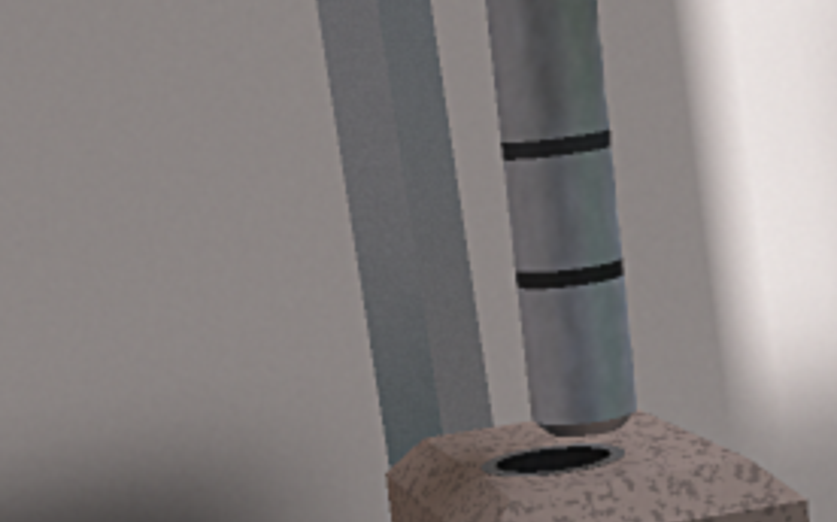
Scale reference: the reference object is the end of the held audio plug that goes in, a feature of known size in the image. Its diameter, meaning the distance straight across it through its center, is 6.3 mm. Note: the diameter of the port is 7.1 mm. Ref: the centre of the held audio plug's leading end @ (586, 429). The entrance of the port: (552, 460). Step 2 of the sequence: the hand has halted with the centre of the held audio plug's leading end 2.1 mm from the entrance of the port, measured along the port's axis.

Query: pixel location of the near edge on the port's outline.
(553, 472)
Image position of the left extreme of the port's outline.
(495, 466)
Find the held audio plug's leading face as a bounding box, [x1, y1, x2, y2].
[549, 421, 623, 437]
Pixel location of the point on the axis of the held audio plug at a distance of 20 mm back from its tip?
(550, 91)
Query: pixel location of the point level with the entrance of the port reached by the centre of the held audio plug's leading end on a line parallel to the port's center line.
(589, 463)
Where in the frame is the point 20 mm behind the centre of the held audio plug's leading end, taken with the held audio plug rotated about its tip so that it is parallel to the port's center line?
(550, 91)
